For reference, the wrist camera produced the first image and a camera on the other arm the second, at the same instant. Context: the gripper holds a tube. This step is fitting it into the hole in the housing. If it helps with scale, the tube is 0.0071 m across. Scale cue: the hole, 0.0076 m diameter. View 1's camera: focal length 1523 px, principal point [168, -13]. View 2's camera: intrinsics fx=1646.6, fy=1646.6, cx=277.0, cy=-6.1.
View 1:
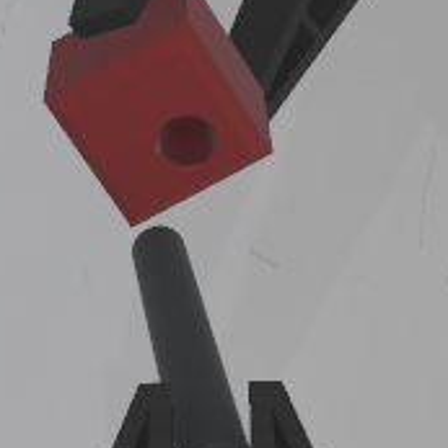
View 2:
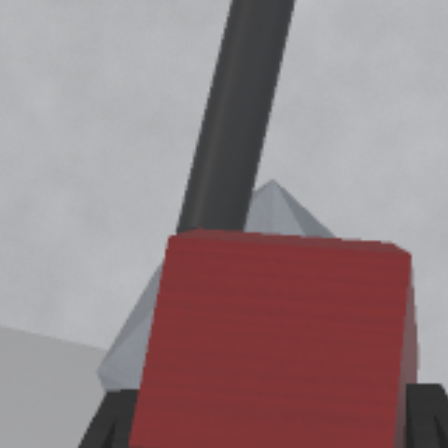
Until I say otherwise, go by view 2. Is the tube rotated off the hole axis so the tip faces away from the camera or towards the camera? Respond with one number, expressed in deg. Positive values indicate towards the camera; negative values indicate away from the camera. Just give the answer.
-10
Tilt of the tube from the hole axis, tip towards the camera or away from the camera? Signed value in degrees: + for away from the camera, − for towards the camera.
10
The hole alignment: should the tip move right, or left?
right
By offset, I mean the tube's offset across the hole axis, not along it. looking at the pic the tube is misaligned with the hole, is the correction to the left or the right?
to the right
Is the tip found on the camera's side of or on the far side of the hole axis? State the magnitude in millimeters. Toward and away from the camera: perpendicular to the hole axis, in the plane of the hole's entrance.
11.0 mm to the far side
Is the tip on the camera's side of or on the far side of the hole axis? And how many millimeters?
11.0 mm to the far side
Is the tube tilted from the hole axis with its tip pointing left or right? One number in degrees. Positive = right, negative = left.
-3
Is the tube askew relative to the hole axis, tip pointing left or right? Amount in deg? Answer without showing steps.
3 degrees left
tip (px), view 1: [158, 251]
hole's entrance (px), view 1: [187, 142]
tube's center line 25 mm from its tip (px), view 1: [180, 331]
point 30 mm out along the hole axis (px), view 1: [193, 260]
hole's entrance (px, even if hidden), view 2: [269, 265]
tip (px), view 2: [208, 239]
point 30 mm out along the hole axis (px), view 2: [306, 14]
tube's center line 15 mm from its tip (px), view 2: [238, 109]
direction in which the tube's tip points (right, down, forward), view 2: [-0.20, 0.88, -0.43]
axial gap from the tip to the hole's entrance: 7.3 mm
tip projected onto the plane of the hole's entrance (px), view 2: [197, 302]
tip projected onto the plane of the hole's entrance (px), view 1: [158, 223]
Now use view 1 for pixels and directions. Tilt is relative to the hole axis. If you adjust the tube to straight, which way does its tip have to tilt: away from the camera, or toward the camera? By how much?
Toward the camera, 9 degrees
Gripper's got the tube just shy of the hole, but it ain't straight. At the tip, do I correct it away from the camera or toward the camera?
Toward
